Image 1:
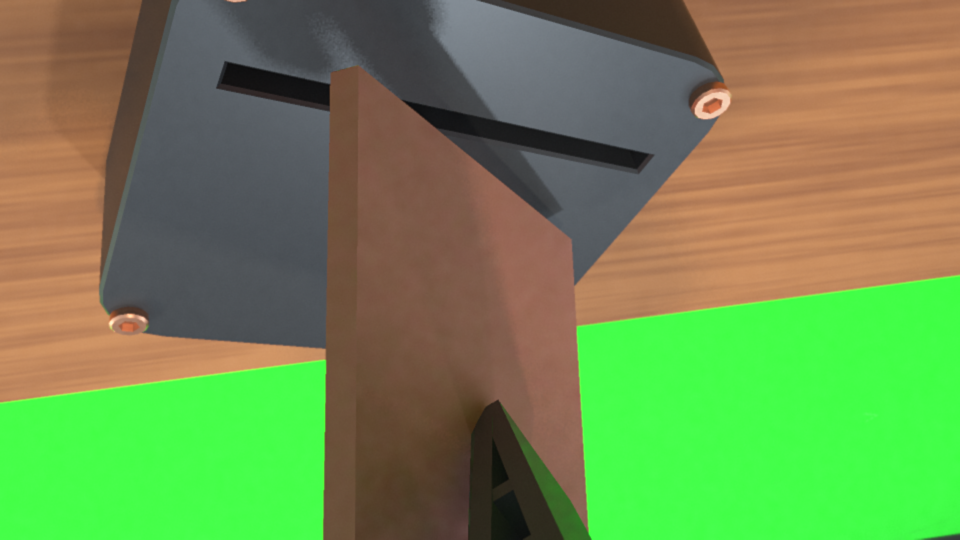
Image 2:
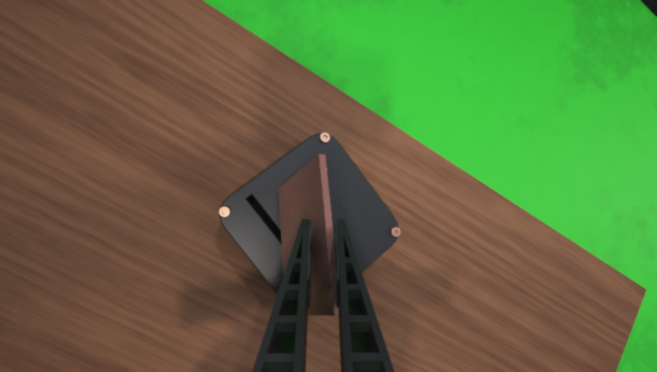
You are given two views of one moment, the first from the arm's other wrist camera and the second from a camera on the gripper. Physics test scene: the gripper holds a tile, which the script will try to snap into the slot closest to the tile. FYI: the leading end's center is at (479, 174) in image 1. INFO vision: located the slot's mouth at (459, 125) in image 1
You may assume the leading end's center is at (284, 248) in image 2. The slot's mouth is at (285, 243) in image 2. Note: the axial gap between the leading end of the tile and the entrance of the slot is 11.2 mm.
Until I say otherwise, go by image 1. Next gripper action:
Swing the tile's rear end 12° right and 18° to the near side, pivoting on its leading end. Twist it 37° counterclockwise, as seen from its rear end. Move the tile 1 mm left and 2 mm to the far side. Then guide it straight in.
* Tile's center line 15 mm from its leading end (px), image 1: (482, 284)
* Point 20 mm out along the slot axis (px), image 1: (487, 235)
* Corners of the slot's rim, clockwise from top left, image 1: (227, 64), (650, 156), (637, 171), (220, 86)
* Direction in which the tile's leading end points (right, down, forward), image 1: [-0.03, -0.96, 0.27]
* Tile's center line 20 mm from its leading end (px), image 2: (300, 241)
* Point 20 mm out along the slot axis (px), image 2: (289, 247)
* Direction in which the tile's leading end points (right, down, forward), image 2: [-0.47, 0.29, 0.83]
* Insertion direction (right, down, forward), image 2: [-0.20, 0.07, 0.98]
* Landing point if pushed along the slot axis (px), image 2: (283, 246)
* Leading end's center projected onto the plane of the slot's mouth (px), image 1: (463, 114)
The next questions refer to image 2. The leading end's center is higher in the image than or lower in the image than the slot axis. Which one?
Lower
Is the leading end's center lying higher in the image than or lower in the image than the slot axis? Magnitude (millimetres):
1 mm lower
